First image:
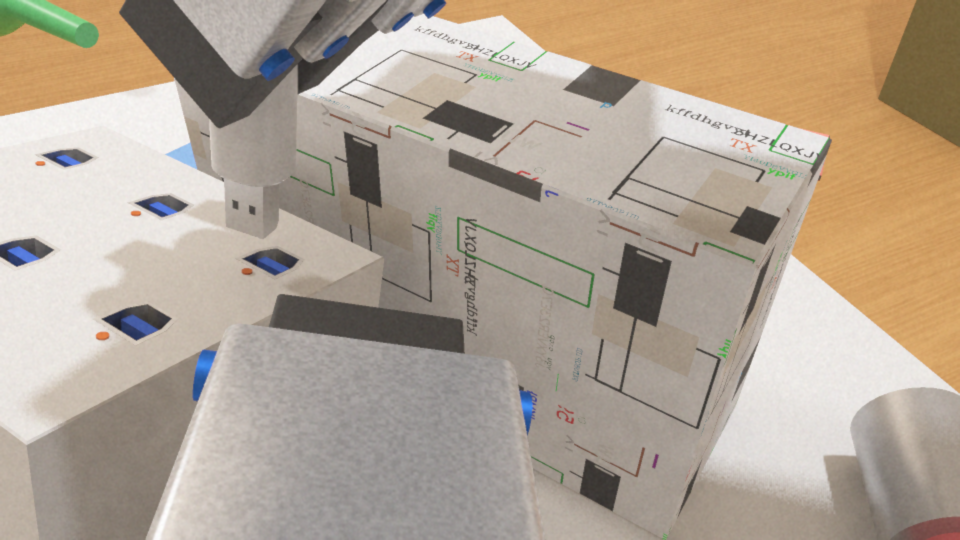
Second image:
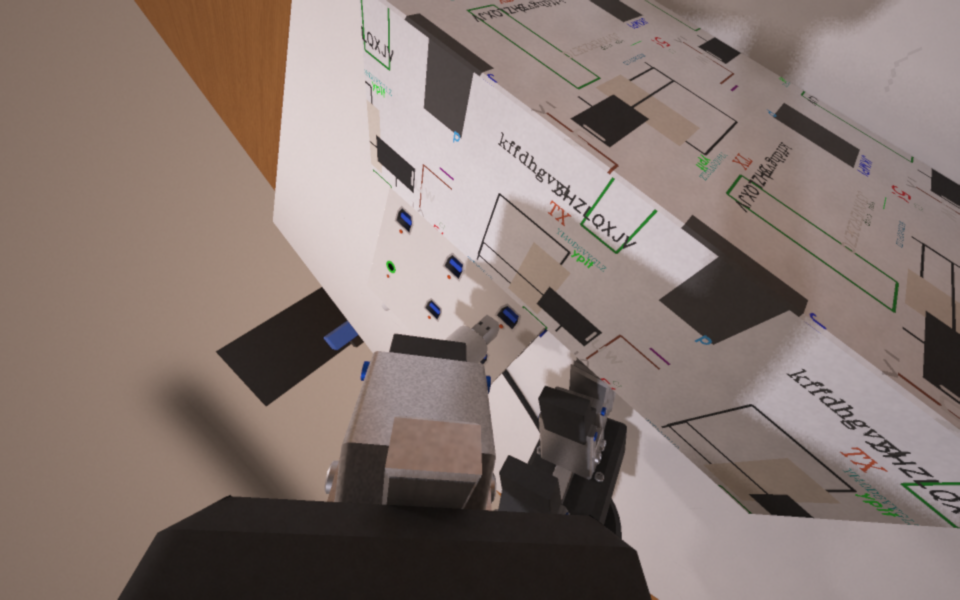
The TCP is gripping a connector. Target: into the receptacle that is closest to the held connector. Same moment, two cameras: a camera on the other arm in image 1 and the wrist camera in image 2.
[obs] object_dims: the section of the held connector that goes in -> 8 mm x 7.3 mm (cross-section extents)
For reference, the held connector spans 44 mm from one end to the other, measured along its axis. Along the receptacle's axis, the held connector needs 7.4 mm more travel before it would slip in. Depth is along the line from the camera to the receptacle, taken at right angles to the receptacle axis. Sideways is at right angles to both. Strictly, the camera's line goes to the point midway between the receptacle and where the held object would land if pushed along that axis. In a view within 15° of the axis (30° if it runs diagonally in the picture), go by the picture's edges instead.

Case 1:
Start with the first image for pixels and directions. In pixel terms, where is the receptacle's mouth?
(273, 260)

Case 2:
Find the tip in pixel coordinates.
(255, 225)

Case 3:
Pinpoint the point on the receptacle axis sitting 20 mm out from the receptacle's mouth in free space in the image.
(277, 165)

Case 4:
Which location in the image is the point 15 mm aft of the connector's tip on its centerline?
(254, 153)

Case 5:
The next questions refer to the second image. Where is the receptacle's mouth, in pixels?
(508, 316)

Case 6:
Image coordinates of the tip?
(491, 324)

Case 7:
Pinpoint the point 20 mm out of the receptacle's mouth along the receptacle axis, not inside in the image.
(479, 341)

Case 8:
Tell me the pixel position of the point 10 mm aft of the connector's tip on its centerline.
(475, 338)

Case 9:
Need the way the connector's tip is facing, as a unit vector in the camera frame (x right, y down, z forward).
[0.60, -0.50, 0.63]

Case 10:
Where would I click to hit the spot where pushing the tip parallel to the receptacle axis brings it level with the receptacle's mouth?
(501, 315)

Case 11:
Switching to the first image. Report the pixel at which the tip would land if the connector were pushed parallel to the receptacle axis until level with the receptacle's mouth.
(254, 259)

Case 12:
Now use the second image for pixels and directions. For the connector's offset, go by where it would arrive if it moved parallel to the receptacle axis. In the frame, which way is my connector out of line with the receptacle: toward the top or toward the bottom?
top

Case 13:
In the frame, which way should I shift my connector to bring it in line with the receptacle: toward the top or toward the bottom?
bottom

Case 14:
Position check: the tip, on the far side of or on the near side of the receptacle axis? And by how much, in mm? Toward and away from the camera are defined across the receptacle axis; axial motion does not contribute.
far side, 2.7 mm

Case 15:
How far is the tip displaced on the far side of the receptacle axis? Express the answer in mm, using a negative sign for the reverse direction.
2.7

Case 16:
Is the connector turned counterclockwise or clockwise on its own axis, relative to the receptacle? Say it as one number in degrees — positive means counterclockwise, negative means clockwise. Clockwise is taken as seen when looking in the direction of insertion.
13

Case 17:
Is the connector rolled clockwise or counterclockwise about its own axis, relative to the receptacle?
counterclockwise
